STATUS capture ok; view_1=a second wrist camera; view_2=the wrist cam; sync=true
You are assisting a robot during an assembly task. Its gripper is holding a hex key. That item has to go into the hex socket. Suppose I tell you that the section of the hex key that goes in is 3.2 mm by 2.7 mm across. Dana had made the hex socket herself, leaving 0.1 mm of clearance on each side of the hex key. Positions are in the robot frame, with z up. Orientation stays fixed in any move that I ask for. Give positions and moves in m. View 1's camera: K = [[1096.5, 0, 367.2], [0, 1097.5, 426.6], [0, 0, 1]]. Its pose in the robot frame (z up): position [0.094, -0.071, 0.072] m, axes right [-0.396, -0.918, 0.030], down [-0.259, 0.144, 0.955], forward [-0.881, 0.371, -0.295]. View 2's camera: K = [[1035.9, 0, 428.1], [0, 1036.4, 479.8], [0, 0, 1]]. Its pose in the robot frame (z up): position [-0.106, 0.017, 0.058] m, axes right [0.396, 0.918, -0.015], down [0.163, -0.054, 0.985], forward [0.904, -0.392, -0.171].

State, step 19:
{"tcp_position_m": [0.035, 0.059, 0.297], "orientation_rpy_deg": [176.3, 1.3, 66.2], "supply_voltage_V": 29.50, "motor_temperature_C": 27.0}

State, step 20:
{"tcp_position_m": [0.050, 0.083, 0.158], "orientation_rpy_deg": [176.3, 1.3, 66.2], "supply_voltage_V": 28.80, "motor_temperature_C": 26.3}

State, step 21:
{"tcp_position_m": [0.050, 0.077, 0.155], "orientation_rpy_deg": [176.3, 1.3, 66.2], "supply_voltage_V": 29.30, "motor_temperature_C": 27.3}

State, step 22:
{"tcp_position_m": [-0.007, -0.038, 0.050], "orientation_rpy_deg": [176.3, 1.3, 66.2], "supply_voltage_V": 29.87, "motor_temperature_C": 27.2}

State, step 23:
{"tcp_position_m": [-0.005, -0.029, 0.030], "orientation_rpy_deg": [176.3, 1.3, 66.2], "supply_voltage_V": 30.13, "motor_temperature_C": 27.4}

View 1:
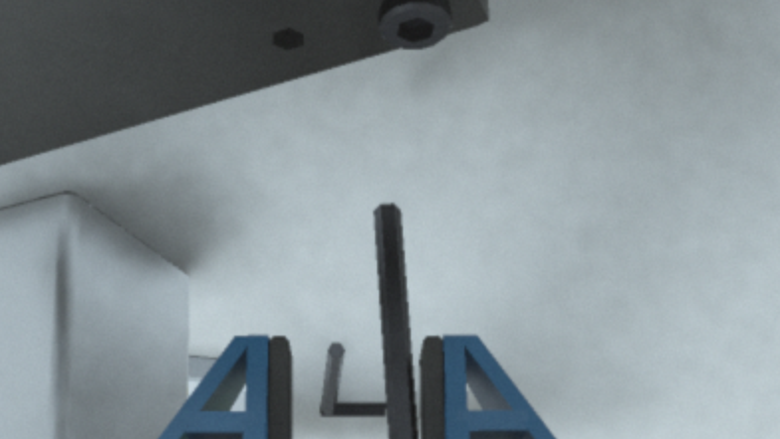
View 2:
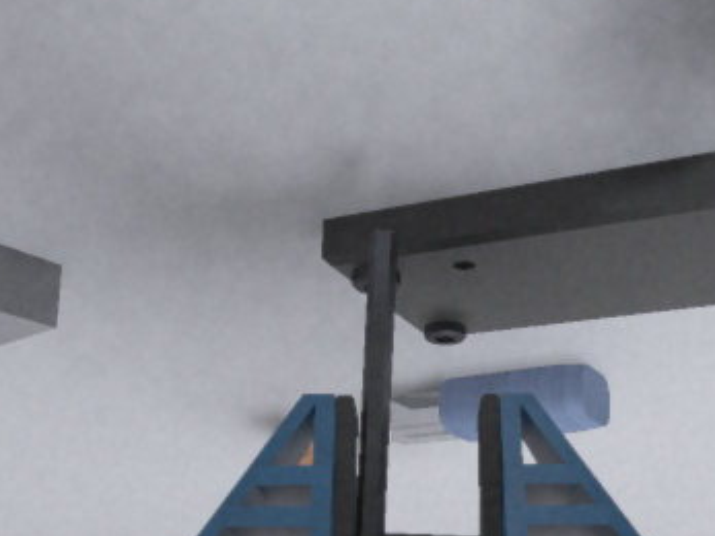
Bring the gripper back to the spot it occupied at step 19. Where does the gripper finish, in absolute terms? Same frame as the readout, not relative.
[0.035, 0.059, 0.297]
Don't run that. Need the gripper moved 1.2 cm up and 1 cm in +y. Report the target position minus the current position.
[0.000, 0.010, 0.012]
